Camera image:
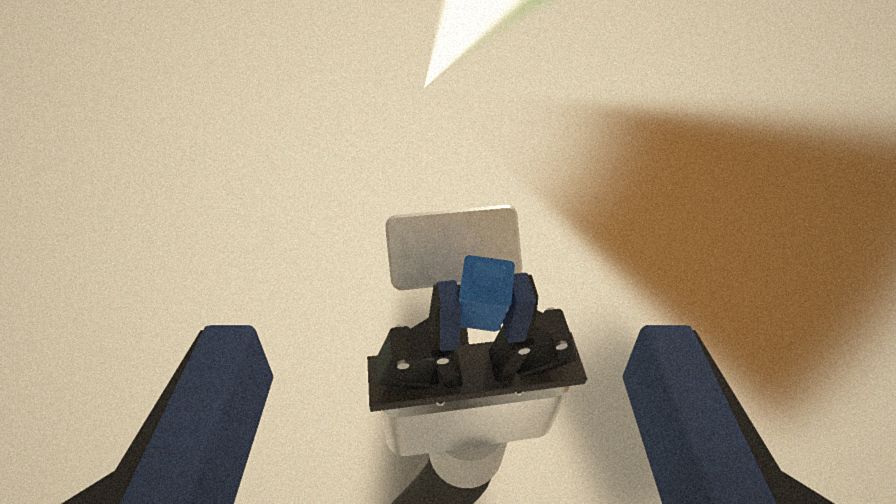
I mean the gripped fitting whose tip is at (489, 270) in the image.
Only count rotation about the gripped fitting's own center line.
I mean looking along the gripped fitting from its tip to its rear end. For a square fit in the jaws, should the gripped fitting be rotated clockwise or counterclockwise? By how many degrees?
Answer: counterclockwise, 16 deg
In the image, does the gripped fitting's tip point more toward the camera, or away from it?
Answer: toward
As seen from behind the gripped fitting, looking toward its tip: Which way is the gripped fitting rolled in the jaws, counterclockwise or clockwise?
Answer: counterclockwise
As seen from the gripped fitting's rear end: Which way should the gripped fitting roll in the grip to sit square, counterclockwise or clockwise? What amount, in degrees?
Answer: clockwise, 16 deg
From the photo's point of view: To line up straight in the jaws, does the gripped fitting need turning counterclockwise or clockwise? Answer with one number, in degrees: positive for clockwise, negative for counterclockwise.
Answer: -16
